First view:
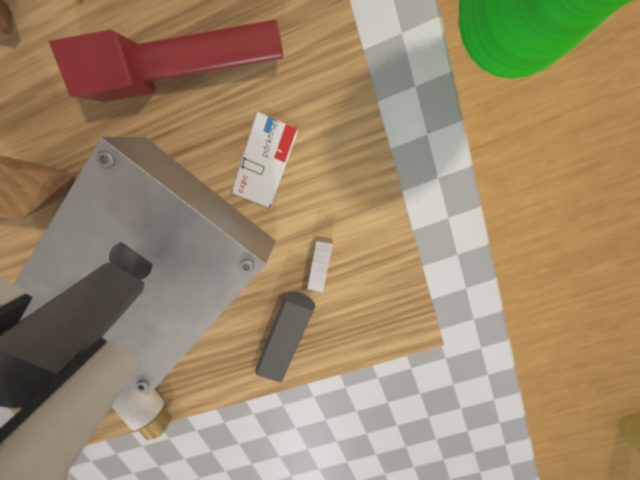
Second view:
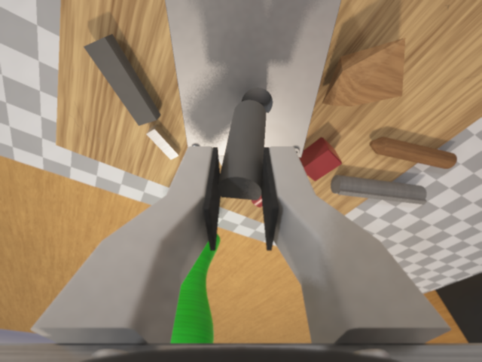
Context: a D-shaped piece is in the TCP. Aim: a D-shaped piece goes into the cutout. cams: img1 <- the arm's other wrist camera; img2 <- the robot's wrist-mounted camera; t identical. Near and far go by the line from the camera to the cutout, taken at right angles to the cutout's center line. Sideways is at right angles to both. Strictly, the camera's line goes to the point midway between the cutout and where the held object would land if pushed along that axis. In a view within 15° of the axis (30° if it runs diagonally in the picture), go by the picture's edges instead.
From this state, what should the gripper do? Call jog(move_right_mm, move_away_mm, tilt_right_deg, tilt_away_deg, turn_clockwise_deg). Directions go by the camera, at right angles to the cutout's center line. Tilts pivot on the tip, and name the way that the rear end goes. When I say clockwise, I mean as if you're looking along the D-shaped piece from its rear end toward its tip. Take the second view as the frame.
jog(4.4, 0.2, 7, -8, 2)
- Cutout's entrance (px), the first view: [130, 261]
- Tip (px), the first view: [119, 282]
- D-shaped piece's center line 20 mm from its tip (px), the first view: [89, 308]
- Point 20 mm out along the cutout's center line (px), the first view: [95, 284]
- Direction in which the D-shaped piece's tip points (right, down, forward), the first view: [-0.17, -0.28, 0.95]
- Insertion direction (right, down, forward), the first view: [0.01, -0.33, 0.94]
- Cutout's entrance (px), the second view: [257, 103]
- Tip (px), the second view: [249, 115]
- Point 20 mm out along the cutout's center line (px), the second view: [259, 120]
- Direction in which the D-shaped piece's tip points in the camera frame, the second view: [0.11, -0.77, 0.63]
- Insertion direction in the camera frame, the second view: [0.00, -0.67, 0.75]
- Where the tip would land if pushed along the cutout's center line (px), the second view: [249, 104]
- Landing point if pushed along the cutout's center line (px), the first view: [140, 267]

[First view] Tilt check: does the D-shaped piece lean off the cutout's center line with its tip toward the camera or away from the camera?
Away
